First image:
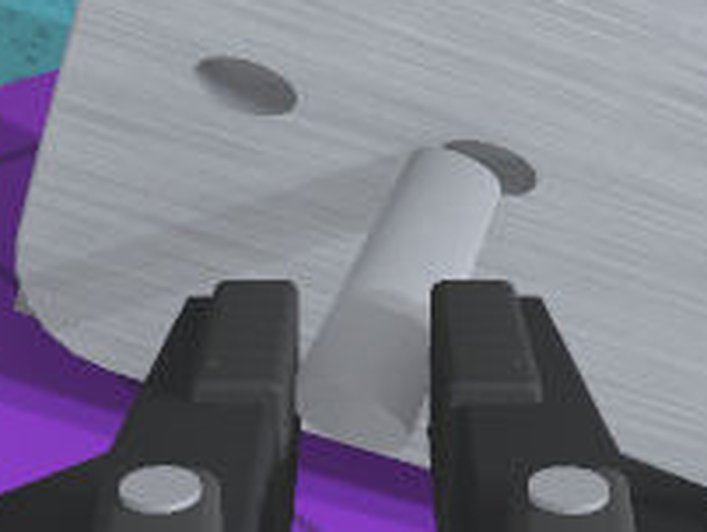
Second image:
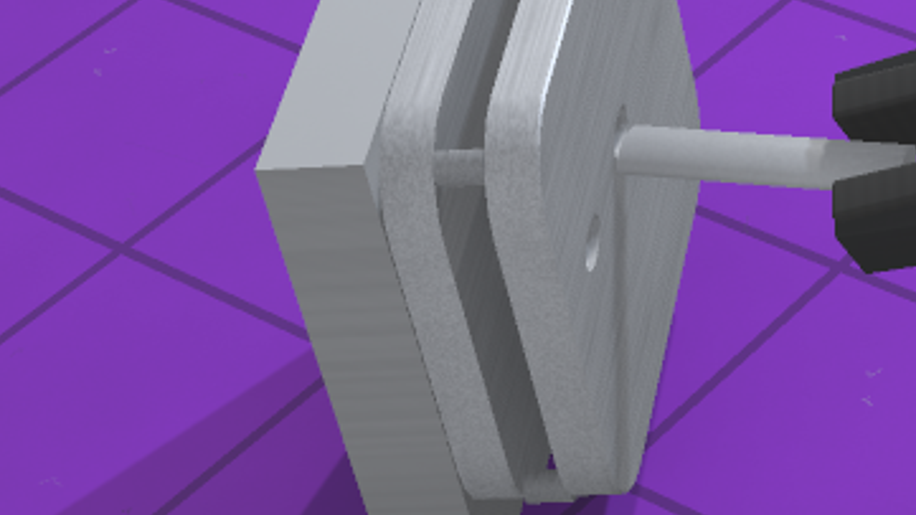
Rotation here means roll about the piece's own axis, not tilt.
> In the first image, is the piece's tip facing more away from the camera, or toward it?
Away

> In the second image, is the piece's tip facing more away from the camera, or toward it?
Away

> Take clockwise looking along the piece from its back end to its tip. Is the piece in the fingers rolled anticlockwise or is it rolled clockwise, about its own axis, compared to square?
Clockwise

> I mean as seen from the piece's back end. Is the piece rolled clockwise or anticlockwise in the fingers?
Clockwise

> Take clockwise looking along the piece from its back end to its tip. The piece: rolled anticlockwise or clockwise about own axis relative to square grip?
Clockwise
